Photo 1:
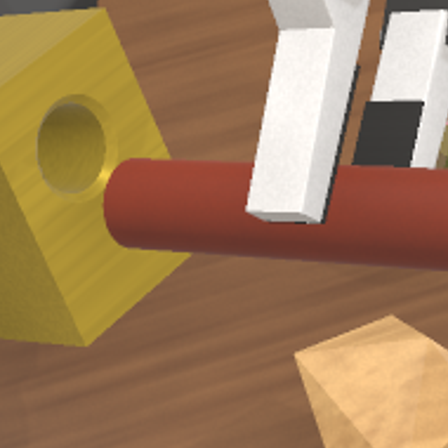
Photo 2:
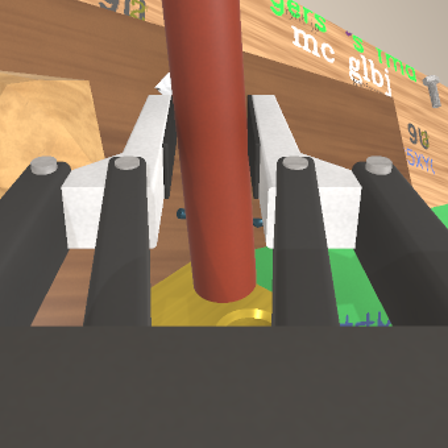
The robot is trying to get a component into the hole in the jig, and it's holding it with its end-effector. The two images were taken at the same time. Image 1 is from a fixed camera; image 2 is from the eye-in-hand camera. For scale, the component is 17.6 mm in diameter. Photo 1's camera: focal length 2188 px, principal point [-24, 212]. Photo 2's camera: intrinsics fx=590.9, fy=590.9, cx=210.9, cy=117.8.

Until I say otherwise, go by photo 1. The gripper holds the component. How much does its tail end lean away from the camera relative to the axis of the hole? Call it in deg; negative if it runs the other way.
+6
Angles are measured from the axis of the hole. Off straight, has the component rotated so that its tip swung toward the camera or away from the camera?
Toward the camera
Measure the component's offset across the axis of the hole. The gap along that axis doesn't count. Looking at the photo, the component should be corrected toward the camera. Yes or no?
Yes
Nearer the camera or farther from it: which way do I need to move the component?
Nearer the camera.
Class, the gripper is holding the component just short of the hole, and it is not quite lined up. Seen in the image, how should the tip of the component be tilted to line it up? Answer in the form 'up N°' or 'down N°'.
down 2°
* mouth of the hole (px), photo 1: [77, 148]
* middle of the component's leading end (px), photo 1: [133, 203]
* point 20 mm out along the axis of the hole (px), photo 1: [147, 147]
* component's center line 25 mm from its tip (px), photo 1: [235, 208]
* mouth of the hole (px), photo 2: [253, 335]
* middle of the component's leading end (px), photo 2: [224, 281]
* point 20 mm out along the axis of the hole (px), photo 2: [258, 274]
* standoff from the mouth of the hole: 10.8 mm
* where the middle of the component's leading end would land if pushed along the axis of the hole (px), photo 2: [223, 312]
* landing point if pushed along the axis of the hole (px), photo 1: [96, 202]
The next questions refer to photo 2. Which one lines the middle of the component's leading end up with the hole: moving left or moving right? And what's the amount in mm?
8.7 mm right
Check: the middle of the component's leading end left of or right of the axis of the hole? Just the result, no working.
left
